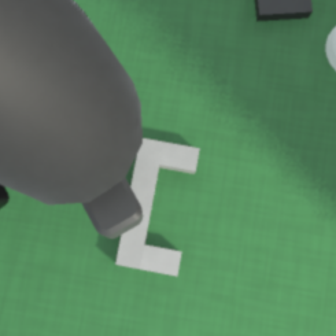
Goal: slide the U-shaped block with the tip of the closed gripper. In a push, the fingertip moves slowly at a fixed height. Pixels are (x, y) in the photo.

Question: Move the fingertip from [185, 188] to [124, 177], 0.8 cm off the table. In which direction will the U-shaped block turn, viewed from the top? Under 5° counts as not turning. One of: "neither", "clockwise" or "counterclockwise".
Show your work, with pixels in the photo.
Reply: In the photo, it goes mostly left.
The center of mass is at [151, 204].
The push's line passes above the center of mass.
Pushing left, above the center of mass, turns it counterclockwise.
Answer: counterclockwise
